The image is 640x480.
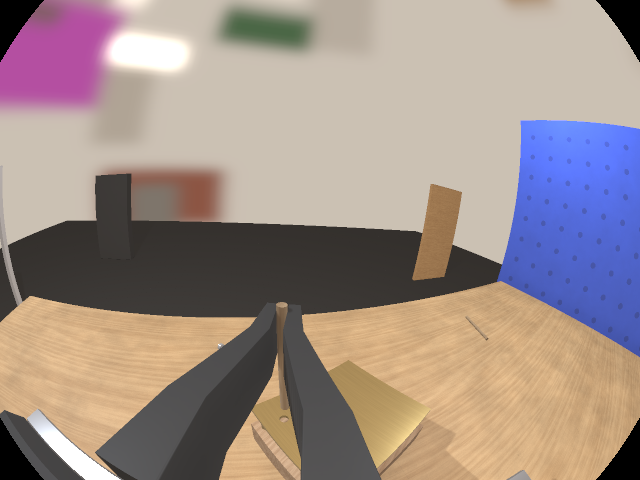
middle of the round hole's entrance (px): (284, 418)
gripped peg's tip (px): (284, 407)
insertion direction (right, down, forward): [-0.06, 0.98, 0.18]
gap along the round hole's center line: 12 mm
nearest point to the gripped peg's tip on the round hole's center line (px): (283, 407)
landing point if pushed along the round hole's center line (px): (285, 418)
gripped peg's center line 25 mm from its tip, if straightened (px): (283, 376)
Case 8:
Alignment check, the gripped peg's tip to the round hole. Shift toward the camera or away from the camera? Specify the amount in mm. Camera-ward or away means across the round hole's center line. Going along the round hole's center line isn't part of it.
0 mm
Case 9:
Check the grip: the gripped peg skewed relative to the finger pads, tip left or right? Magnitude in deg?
0°
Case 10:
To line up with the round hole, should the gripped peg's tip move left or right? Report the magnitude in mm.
left, 1 mm
